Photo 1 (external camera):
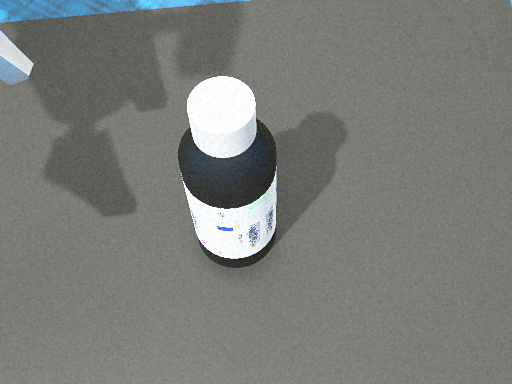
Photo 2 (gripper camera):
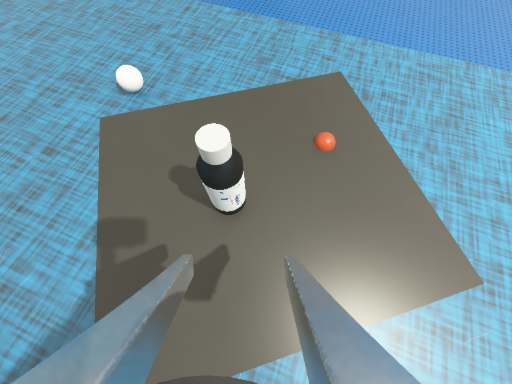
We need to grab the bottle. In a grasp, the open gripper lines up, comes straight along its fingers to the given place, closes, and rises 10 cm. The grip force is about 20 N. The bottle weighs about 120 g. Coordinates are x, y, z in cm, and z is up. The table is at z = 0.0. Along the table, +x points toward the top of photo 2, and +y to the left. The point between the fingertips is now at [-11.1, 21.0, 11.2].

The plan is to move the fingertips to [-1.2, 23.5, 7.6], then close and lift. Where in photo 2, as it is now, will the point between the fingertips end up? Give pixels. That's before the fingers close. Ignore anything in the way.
[220, 168]

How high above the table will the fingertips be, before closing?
7.6 cm

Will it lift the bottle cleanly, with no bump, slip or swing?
Yes

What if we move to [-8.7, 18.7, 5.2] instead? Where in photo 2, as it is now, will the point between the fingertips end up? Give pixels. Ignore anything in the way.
[266, 245]

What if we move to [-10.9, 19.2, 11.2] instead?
[264, 262]

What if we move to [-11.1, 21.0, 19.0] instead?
[224, 243]

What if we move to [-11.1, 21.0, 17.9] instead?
[228, 248]
